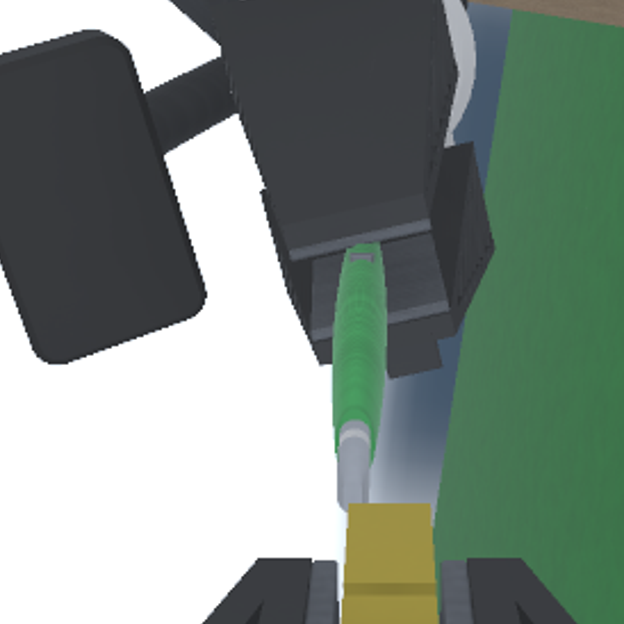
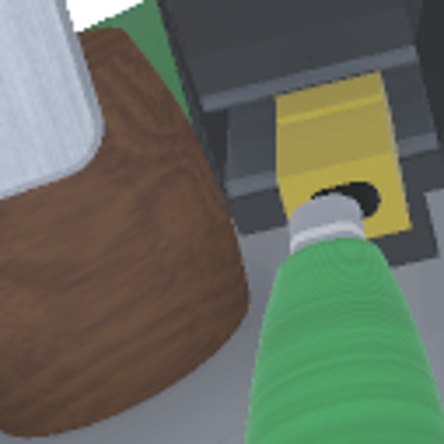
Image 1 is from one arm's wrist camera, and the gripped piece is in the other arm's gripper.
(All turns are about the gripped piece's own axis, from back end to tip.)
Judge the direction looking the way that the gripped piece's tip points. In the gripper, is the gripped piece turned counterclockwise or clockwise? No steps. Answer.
counterclockwise

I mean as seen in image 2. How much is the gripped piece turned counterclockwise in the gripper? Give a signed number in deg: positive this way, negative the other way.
+12.9
